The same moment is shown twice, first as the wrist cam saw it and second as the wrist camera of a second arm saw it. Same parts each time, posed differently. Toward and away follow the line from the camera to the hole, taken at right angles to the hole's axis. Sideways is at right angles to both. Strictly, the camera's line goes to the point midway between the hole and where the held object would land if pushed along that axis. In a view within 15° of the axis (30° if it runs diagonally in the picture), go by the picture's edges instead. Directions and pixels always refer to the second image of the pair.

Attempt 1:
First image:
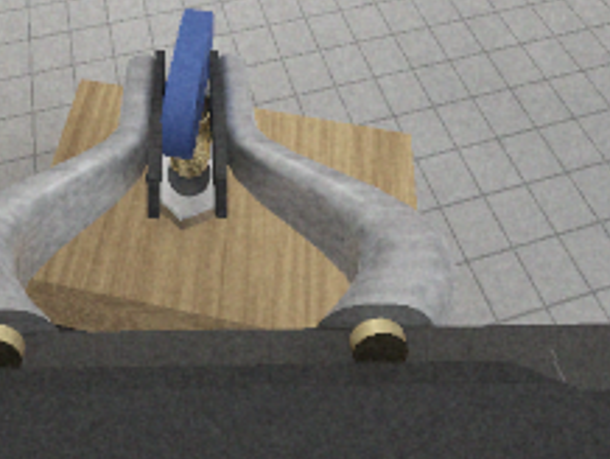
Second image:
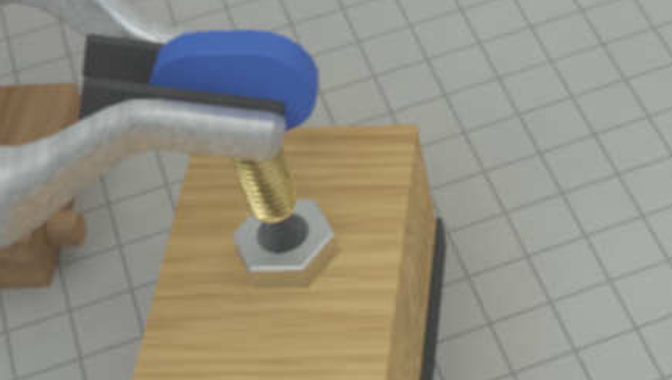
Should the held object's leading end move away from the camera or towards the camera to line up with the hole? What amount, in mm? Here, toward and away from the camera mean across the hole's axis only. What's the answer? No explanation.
0.0 mm
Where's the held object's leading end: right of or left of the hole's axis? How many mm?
0.0 mm
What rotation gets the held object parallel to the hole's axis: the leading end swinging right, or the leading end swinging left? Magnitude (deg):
0.0 degrees
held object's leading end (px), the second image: (273, 205)

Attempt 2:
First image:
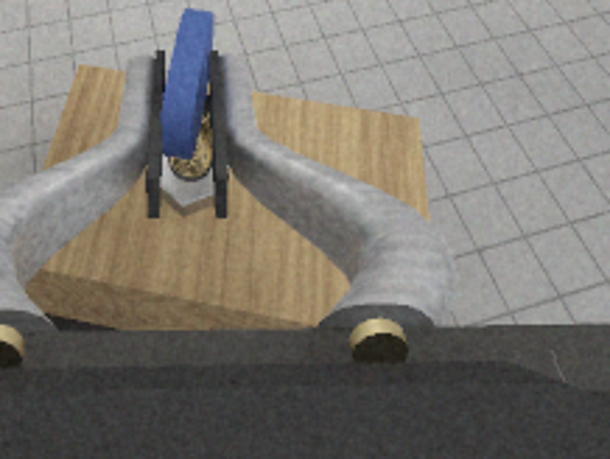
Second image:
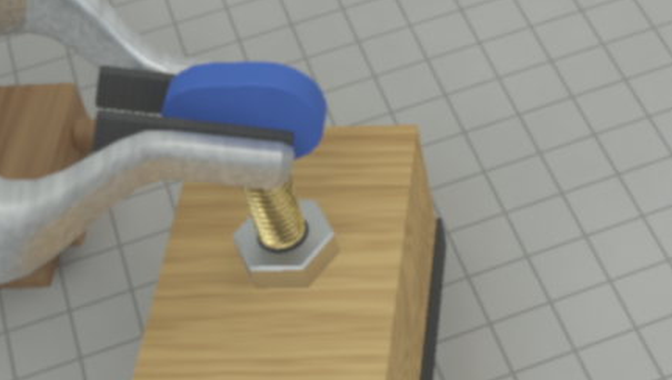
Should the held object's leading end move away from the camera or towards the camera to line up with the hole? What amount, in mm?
0.1 mm away
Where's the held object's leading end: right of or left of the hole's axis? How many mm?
0.0 mm
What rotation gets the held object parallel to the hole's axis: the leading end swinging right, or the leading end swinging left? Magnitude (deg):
0.1 degrees right
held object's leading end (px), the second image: (281, 230)

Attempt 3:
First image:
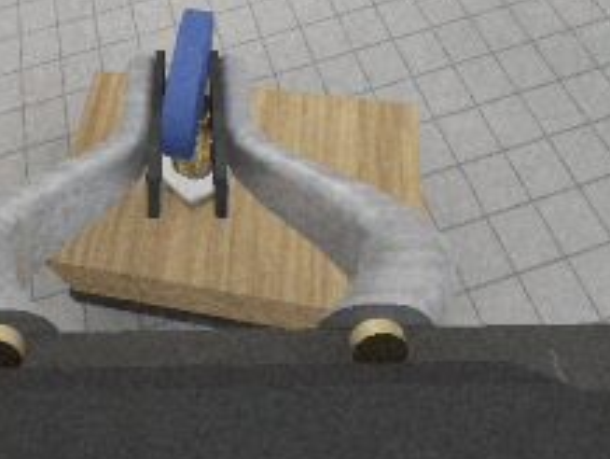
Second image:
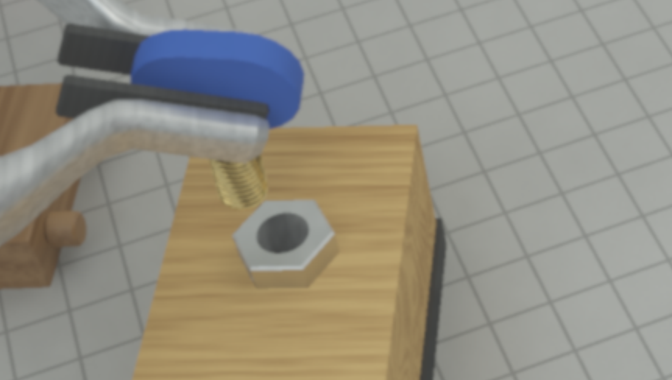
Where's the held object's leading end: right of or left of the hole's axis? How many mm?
3.9 mm left
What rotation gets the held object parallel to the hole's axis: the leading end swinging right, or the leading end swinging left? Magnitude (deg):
3.4 degrees right
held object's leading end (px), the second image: (243, 191)
